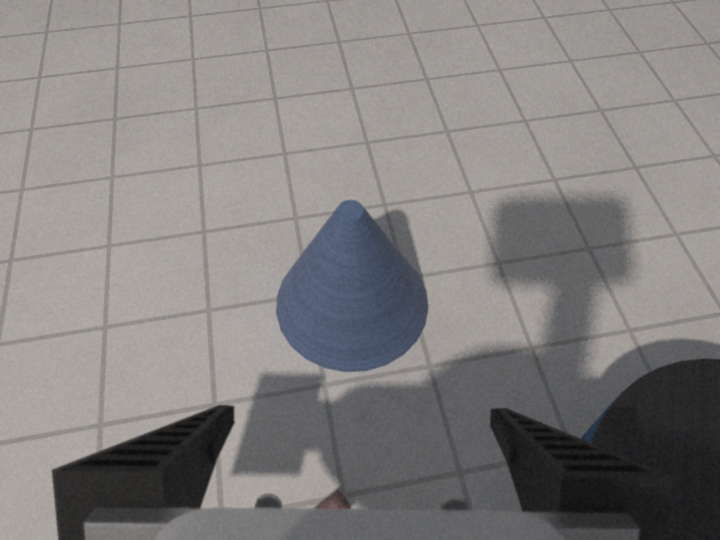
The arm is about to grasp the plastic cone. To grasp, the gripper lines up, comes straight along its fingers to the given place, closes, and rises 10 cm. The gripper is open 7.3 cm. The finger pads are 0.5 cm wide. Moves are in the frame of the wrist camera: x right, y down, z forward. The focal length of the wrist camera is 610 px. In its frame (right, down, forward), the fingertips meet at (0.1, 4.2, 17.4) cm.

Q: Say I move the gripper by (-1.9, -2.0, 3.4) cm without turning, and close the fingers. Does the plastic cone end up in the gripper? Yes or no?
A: No

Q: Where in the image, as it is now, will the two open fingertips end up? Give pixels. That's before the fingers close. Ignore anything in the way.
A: (200, 333) and (413, 335)
